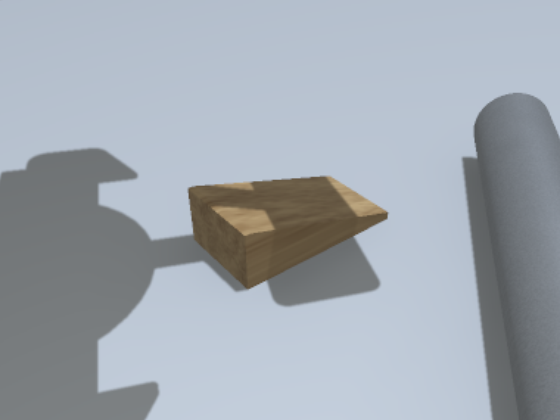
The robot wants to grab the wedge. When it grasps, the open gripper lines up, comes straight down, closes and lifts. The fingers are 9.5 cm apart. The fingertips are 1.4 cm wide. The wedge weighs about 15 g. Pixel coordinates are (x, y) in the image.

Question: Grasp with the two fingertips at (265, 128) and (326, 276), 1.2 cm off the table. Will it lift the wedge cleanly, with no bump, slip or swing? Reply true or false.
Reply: false
